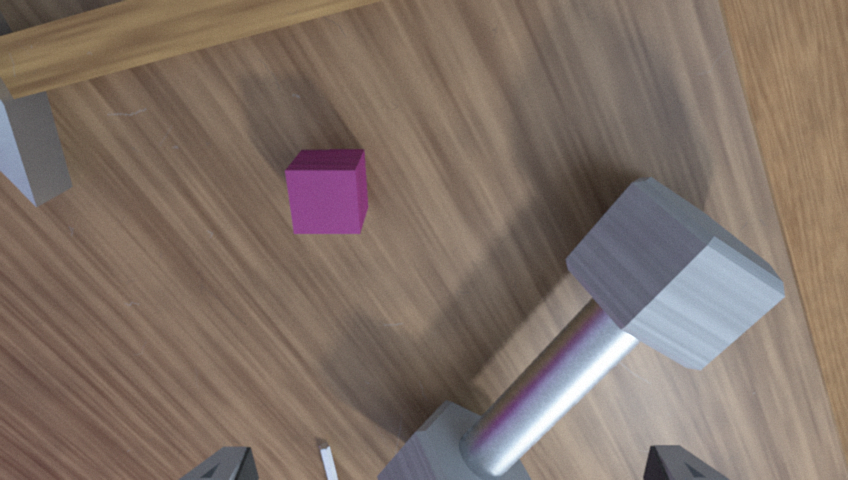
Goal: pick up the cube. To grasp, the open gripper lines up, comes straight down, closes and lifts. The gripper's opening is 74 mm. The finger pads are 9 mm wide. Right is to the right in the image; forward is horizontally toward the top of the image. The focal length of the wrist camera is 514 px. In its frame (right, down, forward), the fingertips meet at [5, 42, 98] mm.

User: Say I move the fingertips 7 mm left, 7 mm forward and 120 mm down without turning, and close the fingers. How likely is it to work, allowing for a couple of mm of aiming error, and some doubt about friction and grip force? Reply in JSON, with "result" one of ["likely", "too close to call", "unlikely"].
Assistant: {"result": "unlikely"}

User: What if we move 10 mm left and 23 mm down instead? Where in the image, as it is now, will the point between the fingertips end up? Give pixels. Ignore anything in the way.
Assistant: [404, 376]

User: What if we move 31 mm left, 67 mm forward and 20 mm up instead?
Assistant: [145, 148]

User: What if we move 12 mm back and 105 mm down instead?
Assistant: [442, 253]

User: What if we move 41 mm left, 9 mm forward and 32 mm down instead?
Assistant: [274, 318]

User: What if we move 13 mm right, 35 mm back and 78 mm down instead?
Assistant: [477, 348]

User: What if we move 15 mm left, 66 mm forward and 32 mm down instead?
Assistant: [371, 74]

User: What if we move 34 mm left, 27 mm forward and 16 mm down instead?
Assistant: [274, 289]

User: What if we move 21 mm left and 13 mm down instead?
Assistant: [347, 406]
